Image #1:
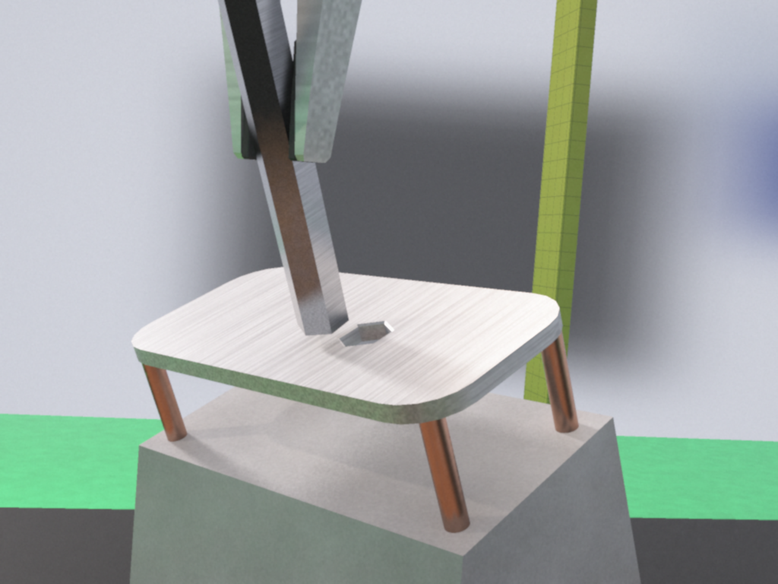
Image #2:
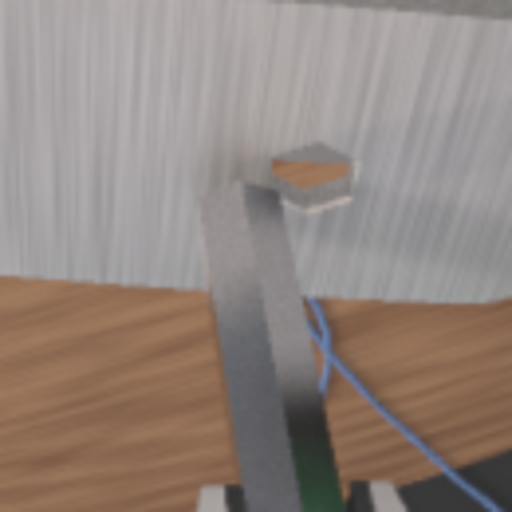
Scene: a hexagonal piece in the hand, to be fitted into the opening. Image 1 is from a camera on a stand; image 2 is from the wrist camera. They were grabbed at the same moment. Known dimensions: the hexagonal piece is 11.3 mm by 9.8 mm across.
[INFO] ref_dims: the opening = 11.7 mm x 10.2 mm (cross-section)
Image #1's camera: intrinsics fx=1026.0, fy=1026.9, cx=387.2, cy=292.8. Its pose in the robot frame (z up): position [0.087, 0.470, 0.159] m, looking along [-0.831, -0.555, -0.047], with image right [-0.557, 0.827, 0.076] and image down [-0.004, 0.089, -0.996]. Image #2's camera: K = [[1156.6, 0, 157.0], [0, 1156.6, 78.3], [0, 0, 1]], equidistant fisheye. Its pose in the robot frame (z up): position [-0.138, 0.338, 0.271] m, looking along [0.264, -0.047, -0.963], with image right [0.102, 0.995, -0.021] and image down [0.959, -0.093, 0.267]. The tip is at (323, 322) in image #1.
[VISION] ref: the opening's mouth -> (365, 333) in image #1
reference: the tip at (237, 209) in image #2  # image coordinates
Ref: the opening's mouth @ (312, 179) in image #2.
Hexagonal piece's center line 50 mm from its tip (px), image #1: (271, 98)
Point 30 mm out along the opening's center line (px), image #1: (330, 197)
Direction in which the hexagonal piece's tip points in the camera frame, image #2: [-0.10, -0.71, 0.70]

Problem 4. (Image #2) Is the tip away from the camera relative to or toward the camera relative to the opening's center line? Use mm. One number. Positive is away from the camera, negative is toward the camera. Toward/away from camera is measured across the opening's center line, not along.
1.6

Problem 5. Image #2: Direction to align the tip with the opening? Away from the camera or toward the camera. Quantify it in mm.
Toward, 1.6 mm

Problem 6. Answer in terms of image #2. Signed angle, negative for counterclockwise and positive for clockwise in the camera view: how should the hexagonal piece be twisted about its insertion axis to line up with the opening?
3°

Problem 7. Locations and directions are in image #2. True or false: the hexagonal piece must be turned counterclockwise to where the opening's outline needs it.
False
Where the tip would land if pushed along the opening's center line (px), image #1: (326, 334)
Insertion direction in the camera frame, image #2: [0.05, -0.65, 0.76]
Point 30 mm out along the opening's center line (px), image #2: (324, 384)
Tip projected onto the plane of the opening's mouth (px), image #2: (237, 191)

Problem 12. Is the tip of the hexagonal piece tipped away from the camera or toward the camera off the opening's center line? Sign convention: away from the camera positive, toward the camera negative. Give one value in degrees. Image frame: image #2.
-6

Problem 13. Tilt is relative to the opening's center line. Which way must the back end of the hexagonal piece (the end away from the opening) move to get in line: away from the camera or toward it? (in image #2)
Toward it

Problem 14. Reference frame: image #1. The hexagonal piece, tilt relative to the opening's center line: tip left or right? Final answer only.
Left

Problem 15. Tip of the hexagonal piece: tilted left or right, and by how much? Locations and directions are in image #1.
Left by 2°

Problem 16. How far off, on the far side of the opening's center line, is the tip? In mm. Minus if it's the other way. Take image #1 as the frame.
4.9

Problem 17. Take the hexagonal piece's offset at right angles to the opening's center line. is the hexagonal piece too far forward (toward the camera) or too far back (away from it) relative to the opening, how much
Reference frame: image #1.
too far back, 4.9 mm
